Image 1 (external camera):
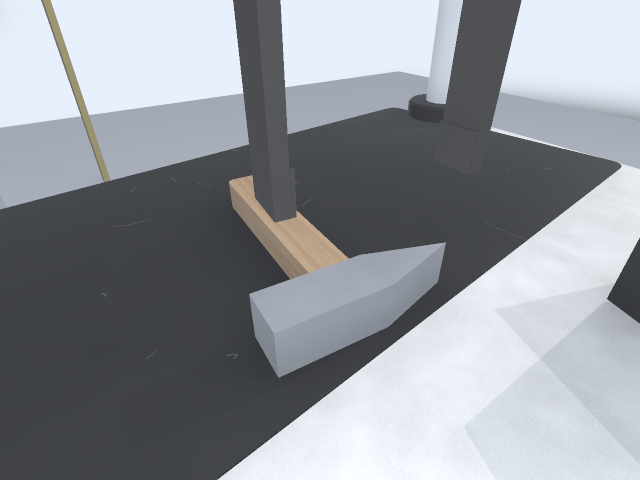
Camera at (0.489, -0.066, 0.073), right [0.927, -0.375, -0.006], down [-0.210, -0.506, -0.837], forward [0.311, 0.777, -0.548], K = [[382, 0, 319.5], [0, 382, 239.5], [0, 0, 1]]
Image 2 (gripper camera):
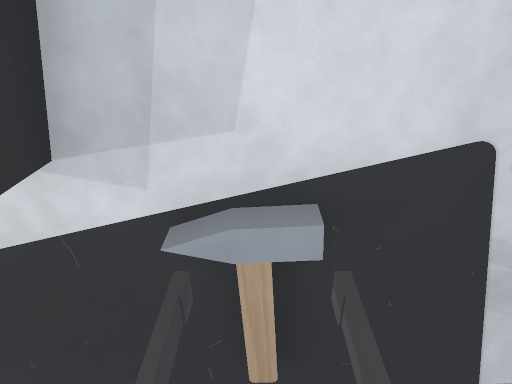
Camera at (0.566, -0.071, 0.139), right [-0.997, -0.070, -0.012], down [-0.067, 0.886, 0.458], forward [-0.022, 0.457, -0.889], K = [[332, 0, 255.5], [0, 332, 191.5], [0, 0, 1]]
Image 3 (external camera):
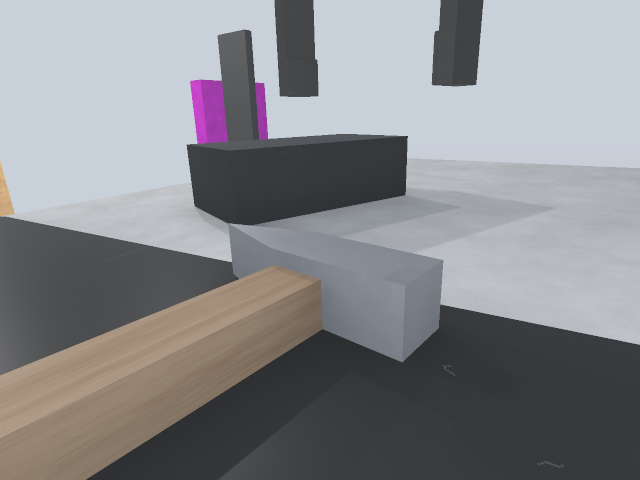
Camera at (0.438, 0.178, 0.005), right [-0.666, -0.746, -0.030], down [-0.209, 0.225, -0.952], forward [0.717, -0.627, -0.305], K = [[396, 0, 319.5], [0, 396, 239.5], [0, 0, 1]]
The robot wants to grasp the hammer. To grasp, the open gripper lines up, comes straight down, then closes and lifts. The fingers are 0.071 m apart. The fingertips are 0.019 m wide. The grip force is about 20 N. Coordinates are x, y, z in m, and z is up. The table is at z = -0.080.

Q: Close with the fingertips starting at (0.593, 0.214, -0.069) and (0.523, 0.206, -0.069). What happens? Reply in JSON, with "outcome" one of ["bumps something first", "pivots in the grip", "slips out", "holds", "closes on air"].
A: {"outcome": "pivots in the grip"}

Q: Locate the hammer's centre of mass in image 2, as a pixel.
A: (257, 241)
